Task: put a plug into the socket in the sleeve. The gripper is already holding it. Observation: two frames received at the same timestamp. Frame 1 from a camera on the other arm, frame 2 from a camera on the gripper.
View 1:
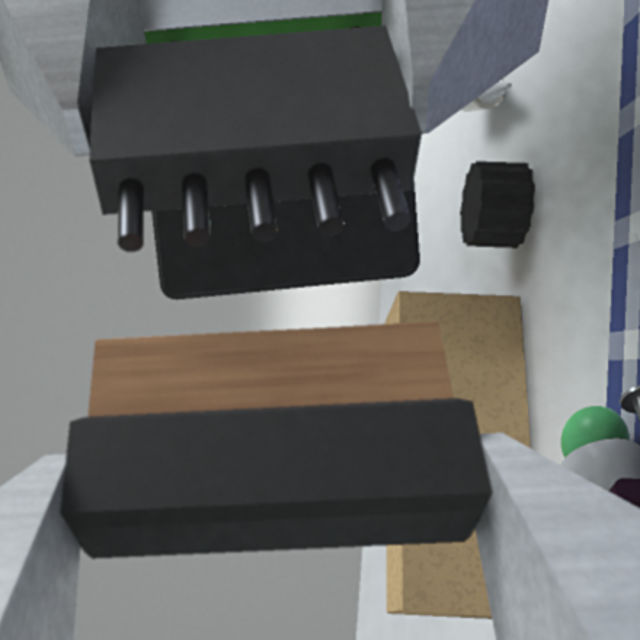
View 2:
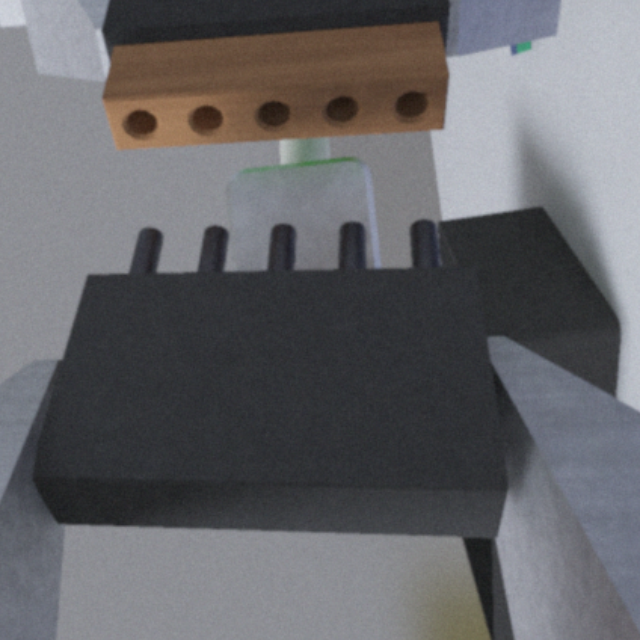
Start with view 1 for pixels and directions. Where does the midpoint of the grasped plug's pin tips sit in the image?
[264, 232]
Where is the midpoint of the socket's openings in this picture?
[266, 348]
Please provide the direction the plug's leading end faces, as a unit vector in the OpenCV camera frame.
[0.08, 0.81, -0.59]
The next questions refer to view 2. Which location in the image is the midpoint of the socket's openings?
[274, 116]
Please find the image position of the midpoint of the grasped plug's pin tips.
[283, 232]
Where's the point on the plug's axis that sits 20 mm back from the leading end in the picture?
[272, 371]
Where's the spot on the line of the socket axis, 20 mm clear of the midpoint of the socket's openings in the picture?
[273, 240]
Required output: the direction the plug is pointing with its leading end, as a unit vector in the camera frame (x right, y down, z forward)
[0.09, -0.73, 0.68]
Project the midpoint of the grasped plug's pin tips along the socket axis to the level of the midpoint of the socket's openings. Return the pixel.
[283, 170]
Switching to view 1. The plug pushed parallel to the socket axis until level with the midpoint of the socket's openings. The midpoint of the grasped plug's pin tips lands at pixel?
[268, 303]
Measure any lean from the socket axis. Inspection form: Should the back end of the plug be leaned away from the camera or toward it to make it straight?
The back end should be leaned 2° toward the camera.
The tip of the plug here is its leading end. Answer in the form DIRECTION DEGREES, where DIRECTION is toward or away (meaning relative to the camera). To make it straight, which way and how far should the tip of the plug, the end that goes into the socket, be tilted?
away 2
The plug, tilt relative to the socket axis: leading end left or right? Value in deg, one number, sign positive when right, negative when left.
3
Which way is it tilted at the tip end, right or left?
right
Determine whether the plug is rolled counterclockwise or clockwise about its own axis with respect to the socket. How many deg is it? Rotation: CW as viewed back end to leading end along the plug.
counterclockwise, 1°
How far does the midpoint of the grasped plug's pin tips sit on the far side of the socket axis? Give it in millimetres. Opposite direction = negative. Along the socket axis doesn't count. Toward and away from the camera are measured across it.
-9
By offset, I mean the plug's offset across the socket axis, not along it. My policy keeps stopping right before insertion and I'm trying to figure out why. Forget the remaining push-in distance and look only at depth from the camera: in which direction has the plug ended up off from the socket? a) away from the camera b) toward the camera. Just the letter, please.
b
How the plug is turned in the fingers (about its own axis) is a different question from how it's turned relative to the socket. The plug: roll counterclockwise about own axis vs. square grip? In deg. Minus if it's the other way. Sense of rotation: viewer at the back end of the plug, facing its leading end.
4
